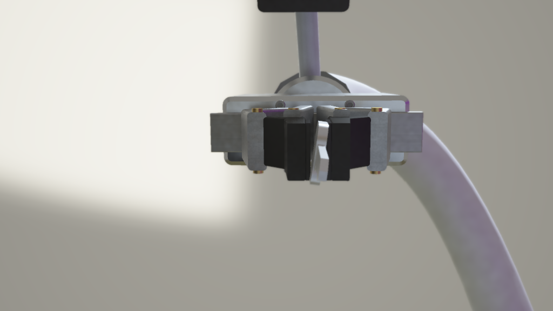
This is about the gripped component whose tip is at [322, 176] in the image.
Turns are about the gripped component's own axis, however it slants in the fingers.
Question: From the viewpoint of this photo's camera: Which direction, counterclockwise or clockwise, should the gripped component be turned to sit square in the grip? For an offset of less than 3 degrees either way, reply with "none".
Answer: Counterclockwise

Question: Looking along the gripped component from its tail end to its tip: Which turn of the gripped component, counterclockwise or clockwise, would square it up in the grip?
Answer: Clockwise
